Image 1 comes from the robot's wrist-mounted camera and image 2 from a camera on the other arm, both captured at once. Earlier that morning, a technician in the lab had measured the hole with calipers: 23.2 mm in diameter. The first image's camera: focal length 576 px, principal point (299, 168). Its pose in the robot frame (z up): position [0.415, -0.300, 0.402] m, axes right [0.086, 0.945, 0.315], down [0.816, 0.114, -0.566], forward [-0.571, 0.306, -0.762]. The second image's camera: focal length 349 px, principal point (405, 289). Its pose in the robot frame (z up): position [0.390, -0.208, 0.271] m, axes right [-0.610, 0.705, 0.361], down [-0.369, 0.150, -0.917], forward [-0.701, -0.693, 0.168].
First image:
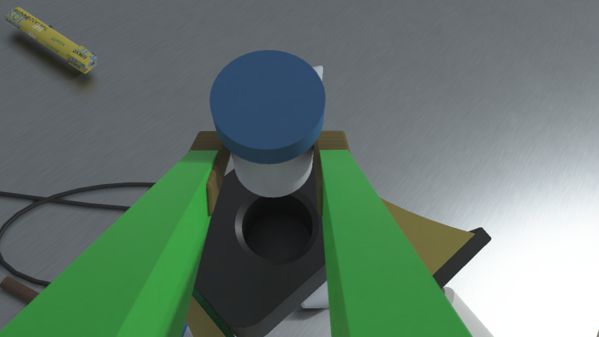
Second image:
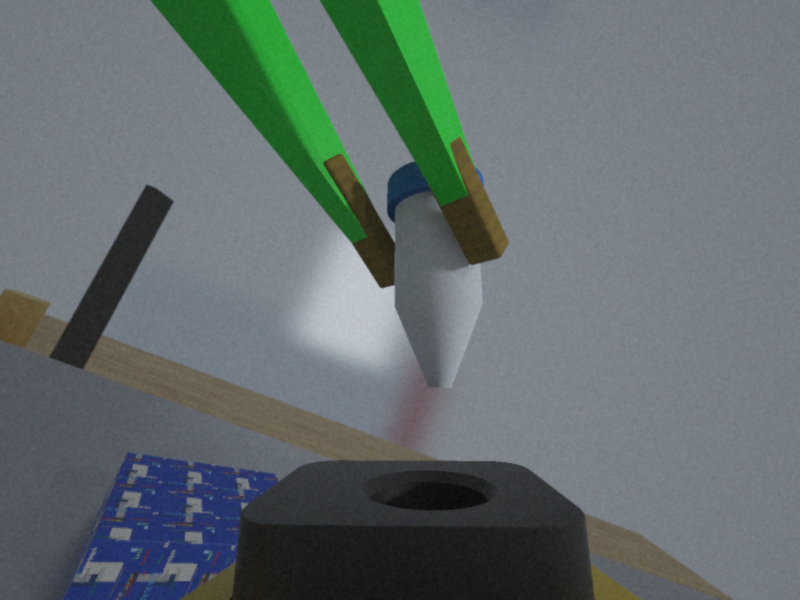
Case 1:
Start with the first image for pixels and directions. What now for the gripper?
Shift the gripped sample tube 4.3 mm towards the camera. Then slide it straight in.
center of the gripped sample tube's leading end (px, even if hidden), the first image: (275, 188)
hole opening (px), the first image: (277, 223)
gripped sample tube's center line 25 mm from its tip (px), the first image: (272, 150)
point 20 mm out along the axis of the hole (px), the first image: (274, 201)
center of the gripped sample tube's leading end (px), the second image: (439, 387)
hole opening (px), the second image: (428, 486)
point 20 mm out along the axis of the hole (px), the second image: (426, 384)
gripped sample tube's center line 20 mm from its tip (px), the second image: (437, 300)
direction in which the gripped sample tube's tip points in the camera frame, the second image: [0.00, 0.97, -0.26]
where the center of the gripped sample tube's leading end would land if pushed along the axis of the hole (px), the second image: (442, 482)
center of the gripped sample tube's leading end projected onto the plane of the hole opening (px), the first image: (277, 211)
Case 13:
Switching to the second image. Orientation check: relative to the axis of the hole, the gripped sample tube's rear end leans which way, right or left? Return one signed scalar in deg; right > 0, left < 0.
0.0
